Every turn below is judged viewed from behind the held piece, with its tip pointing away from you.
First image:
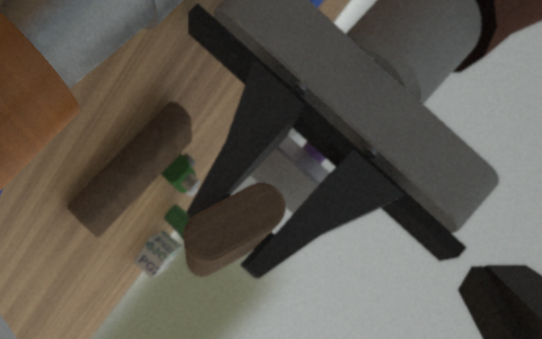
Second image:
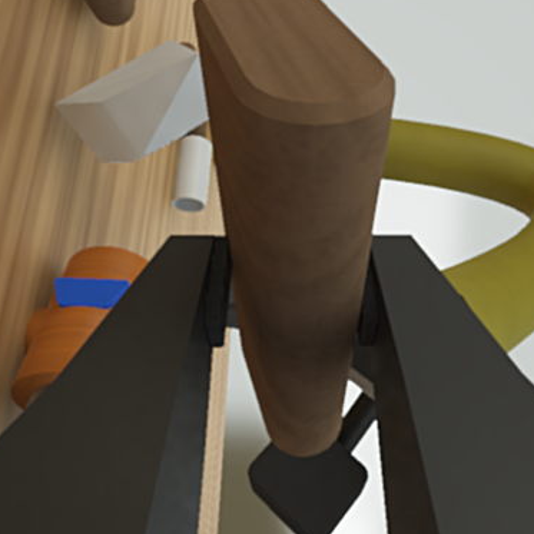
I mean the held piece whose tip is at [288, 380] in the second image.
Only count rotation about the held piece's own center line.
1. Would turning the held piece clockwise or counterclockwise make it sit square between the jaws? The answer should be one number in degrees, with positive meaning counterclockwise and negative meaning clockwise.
-18

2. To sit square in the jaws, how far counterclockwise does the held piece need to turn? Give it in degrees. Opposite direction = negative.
-18
